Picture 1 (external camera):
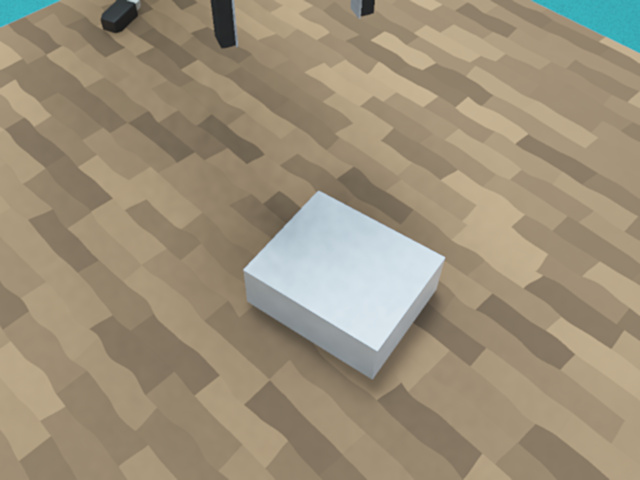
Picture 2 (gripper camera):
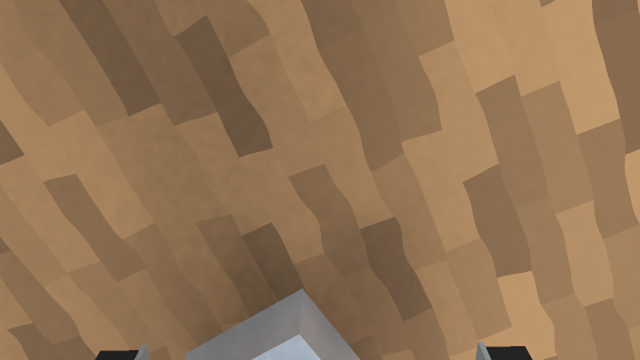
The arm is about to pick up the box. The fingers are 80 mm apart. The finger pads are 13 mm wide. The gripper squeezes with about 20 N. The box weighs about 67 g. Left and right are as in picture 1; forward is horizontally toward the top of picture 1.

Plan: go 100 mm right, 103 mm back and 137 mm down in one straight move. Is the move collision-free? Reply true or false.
false
